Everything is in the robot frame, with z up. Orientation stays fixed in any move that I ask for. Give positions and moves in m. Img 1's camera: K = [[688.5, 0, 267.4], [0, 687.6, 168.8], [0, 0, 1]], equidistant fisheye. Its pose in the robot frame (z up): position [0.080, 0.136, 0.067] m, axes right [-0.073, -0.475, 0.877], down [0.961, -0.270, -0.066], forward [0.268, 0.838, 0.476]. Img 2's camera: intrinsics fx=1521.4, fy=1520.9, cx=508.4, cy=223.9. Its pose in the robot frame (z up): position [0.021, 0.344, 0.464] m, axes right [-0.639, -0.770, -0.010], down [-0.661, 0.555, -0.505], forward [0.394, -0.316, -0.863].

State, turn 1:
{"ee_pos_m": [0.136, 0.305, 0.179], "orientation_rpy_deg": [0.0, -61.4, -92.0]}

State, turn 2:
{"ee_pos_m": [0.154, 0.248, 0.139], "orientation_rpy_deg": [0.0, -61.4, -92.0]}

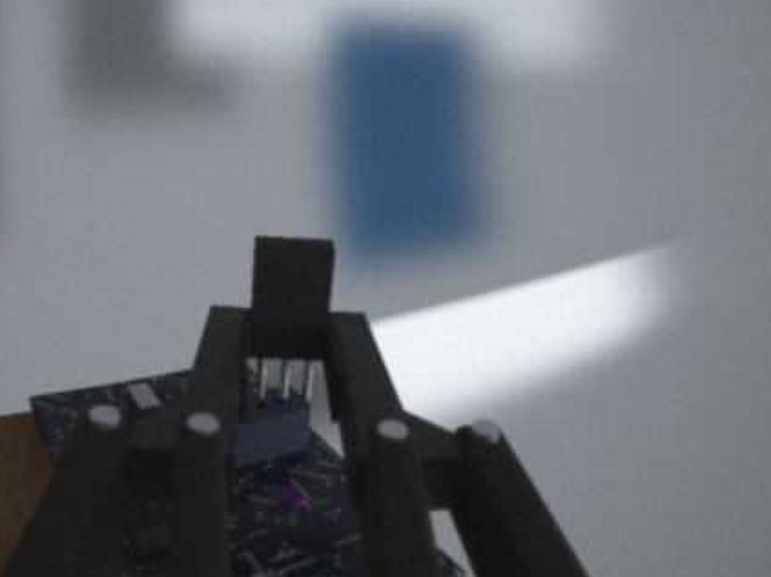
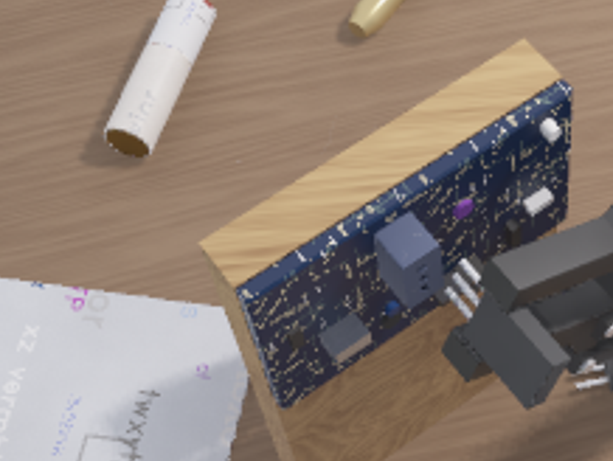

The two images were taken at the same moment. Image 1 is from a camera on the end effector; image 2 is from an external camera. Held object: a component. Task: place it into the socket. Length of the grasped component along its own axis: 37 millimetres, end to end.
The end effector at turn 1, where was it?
[0.136, 0.305, 0.179]

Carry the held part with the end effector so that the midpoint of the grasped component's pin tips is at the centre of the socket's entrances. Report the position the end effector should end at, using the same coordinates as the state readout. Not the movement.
[0.159, 0.254, 0.137]

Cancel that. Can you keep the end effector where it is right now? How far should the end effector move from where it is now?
[0.000, 0.000, 0.000]
